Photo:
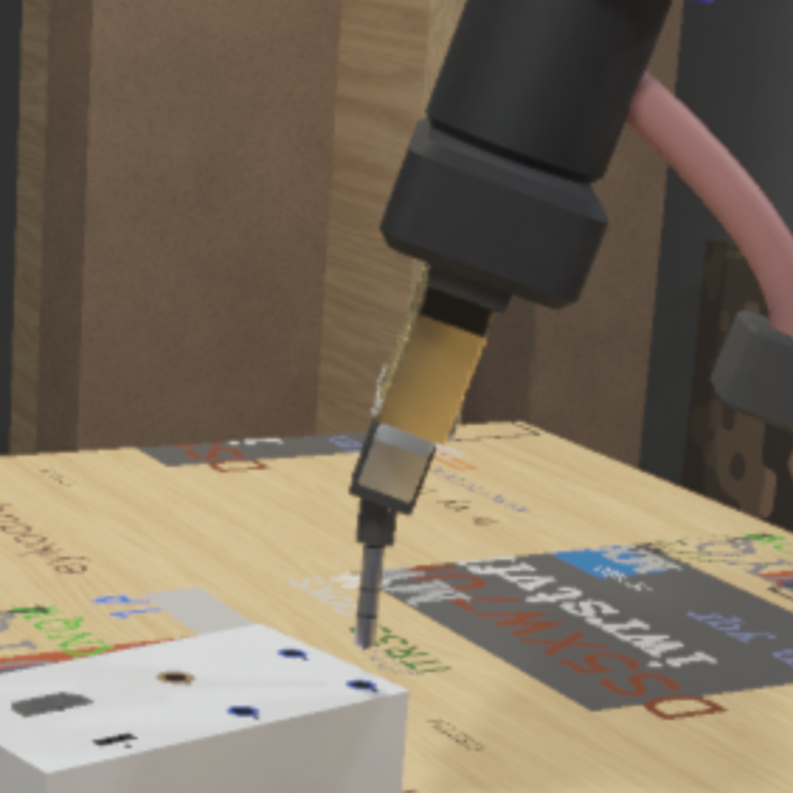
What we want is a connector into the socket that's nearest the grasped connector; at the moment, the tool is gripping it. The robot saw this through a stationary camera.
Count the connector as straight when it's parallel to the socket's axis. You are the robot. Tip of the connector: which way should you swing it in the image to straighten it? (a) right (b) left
a

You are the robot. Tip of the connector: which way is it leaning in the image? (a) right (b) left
b

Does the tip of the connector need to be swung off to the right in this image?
Yes.

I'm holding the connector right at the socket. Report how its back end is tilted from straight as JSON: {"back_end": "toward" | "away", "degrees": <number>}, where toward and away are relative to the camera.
{"back_end": "away", "degrees": 9}

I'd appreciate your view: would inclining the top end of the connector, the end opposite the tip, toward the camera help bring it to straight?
Yes

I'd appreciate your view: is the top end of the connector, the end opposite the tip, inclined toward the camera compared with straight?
No
